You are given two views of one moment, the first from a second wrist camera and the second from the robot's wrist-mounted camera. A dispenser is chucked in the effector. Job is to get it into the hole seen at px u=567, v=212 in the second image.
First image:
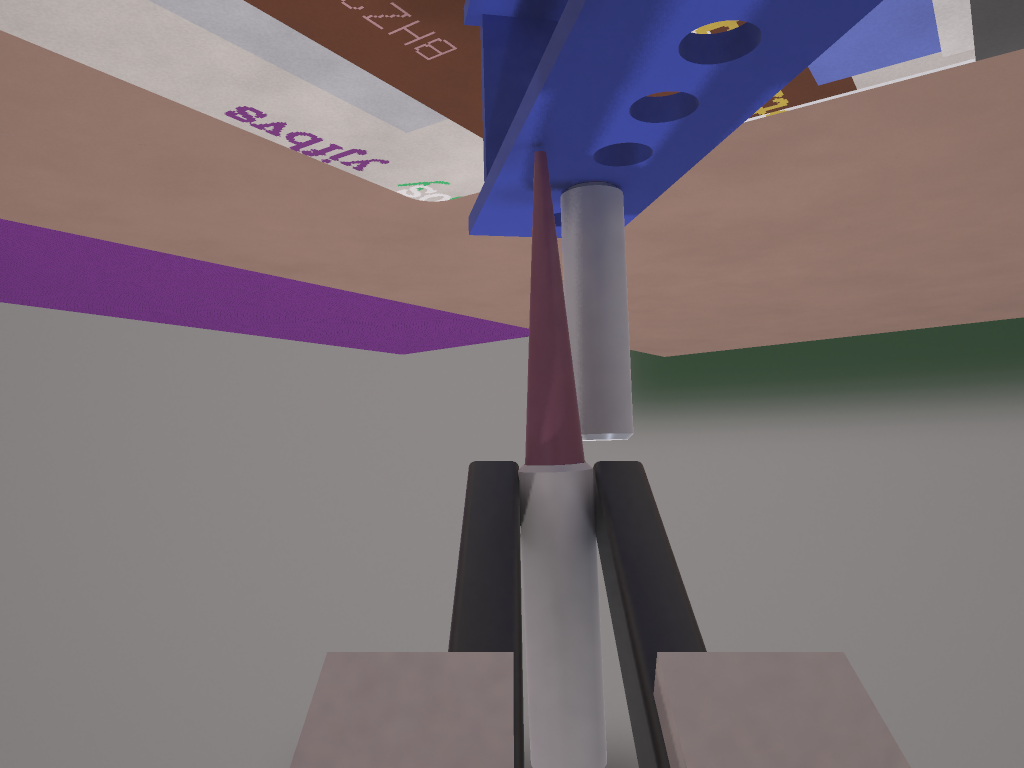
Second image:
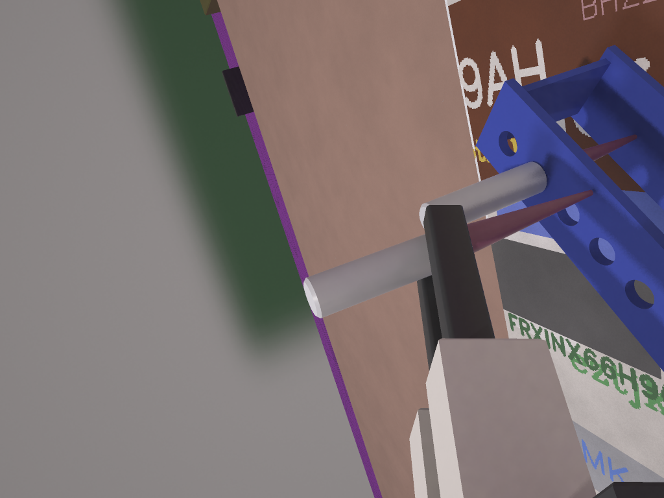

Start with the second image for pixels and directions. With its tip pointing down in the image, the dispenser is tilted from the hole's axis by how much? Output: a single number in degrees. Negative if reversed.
2.3
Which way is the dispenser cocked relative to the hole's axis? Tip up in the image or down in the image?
down
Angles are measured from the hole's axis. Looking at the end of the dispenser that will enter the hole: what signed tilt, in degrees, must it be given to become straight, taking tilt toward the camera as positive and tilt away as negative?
-2.6°
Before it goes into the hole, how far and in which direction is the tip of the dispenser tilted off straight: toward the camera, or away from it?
2.6° toward the camera
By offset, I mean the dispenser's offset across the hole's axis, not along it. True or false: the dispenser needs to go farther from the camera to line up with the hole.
True
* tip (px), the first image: (540, 152)
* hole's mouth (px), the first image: (622, 154)
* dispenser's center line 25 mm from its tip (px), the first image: (547, 305)
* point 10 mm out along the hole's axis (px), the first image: (625, 212)
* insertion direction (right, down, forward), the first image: [-0.03, -0.99, 0.10]
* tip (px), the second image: (590, 192)
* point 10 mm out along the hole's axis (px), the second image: (545, 222)
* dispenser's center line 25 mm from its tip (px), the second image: (527, 216)
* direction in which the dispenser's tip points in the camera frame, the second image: [0.92, -0.33, 0.23]
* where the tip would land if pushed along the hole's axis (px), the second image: (594, 191)
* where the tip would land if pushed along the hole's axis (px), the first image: (540, 144)
